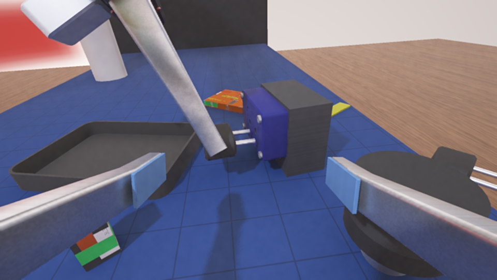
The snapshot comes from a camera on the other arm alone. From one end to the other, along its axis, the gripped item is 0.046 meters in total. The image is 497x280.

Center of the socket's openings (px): (252, 126)
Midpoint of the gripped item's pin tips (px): (252, 135)
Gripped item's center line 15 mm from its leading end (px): (236, 138)
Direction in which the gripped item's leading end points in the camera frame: [0.97, -0.15, 0.20]
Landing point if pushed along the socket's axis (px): (255, 135)

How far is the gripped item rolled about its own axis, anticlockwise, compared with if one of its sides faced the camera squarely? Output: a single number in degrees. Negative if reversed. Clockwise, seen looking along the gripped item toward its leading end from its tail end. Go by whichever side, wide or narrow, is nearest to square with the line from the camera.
-30.0

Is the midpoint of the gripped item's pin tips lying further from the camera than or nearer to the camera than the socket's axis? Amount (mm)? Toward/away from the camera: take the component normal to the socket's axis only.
Hard to tell from this view: somewhere between 21.0 mm nearer and 3.0 mm nearer. I'd look again from closer, or from another side.

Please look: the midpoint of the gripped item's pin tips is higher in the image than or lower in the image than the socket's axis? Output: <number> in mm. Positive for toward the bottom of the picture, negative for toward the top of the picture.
8.6

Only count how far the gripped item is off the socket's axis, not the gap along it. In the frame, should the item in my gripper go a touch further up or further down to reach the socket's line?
up

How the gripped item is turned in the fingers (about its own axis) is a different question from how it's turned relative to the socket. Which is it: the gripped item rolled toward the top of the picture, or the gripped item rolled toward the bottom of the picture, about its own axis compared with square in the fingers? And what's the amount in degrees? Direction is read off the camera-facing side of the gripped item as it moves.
15.8° down
